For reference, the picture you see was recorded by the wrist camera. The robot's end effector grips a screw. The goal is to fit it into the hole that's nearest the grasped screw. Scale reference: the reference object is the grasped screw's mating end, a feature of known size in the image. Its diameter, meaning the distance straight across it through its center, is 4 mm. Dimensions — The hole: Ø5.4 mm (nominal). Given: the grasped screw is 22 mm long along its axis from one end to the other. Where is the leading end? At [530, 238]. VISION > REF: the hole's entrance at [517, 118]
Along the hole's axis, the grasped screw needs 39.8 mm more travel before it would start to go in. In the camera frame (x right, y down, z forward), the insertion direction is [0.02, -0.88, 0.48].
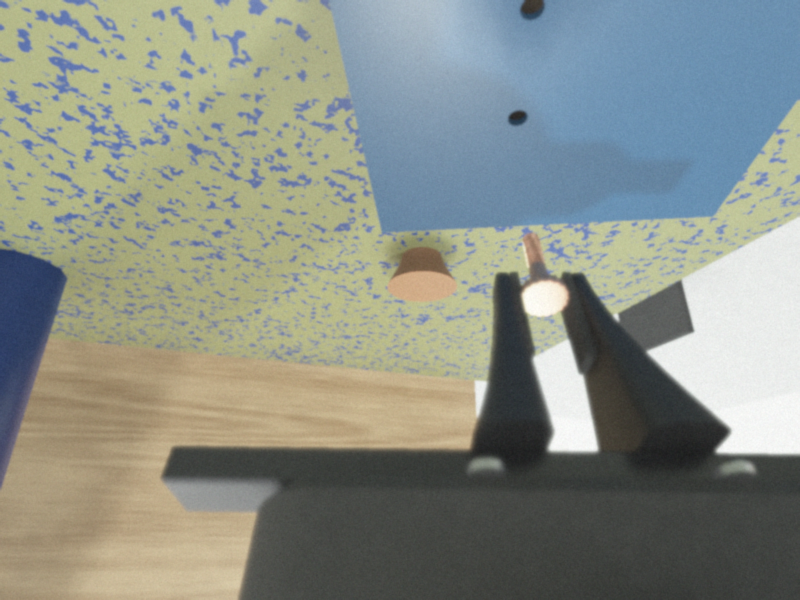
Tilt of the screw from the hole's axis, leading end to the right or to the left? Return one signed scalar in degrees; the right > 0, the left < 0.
-3

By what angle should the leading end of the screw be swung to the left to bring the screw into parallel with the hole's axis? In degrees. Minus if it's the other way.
-3

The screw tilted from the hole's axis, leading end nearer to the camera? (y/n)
no

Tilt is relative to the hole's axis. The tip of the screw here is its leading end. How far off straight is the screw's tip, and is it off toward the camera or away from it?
20°, away from the camera

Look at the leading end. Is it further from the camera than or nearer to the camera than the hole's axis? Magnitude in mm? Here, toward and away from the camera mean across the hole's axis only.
1.1 mm further

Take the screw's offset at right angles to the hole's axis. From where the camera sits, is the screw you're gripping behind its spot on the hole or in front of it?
Behind

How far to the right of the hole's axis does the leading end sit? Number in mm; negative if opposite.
-0.9

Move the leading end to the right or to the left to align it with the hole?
right

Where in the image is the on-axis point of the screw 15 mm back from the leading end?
[539, 278]

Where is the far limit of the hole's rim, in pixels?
[518, 125]

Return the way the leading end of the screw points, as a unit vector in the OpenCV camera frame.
[0.07, -0.66, 0.74]

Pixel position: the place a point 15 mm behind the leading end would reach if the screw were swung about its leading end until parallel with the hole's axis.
[537, 293]

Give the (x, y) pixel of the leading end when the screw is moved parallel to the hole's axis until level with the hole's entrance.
[515, 121]
